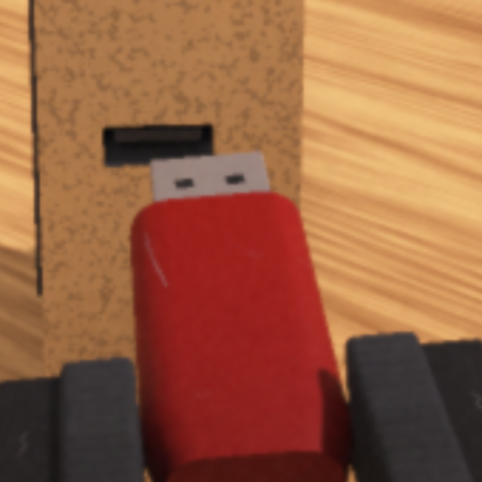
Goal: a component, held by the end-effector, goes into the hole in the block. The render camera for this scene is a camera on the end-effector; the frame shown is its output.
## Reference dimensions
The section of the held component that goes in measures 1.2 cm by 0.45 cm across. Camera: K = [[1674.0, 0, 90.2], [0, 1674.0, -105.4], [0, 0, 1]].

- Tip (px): [207, 173]
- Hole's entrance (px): [158, 145]
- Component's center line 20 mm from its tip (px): [222, 276]
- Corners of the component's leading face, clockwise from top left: [149, 159], [262, 150], [264, 187], [152, 197]
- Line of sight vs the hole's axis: 25°
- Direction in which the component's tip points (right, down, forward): [-0.01, -0.33, 0.94]
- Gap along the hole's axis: 8 mm
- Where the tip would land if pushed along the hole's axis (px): [201, 141]
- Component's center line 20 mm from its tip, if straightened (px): [224, 267]
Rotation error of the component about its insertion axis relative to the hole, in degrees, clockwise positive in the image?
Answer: -4
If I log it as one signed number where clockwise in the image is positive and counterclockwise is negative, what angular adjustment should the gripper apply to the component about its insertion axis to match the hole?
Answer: 4°
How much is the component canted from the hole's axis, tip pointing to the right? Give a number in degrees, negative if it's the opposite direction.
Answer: 1
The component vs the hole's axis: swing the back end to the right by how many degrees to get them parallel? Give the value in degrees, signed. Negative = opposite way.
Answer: 1
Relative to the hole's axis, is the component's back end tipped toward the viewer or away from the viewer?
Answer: Away
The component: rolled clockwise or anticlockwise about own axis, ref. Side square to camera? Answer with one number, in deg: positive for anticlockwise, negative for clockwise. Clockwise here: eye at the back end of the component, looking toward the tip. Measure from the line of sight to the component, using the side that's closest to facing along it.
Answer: -4
